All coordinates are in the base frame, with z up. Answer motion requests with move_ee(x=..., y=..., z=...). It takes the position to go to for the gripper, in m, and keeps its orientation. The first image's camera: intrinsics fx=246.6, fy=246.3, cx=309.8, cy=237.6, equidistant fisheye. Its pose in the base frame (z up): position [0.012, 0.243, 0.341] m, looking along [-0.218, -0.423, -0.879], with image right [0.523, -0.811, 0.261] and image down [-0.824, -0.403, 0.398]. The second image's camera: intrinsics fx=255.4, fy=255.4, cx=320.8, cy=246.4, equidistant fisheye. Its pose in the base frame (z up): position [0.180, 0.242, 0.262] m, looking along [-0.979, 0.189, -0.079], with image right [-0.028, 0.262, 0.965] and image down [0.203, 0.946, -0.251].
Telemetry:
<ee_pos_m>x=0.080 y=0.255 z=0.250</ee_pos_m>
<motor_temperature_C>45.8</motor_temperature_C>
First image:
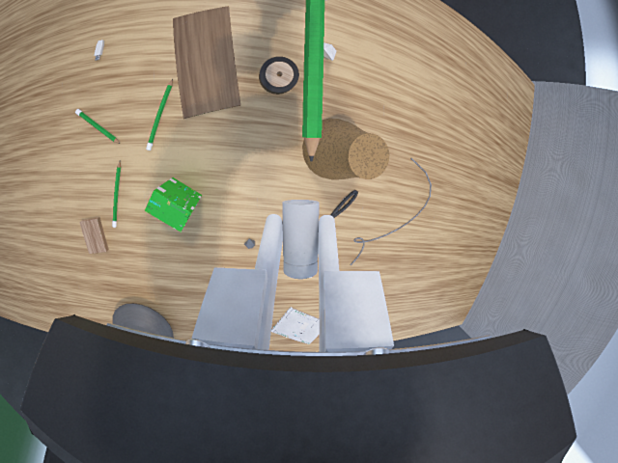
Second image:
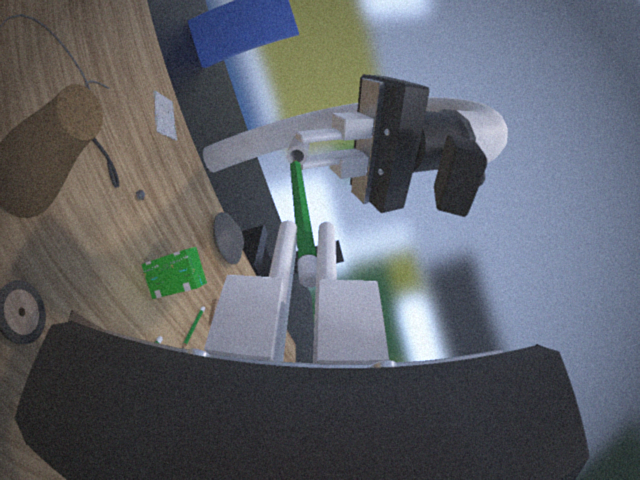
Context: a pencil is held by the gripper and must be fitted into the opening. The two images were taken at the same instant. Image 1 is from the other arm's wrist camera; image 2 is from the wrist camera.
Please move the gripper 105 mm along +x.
move_ee(x=0.185, y=0.255, z=0.250)
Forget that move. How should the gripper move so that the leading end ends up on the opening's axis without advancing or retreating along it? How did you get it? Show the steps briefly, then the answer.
Now at x=0.080 y=0.255 z=0.250
Move by x=-0.002 y=0.003 z=-0.001
x: 0.080 - 0.002 = 0.078
y: 0.255 + 0.003 = 0.258
z: 0.250 - 0.001 = 0.249
Answer: move_ee(x=0.078, y=0.258, z=0.249)
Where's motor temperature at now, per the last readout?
45.8 C
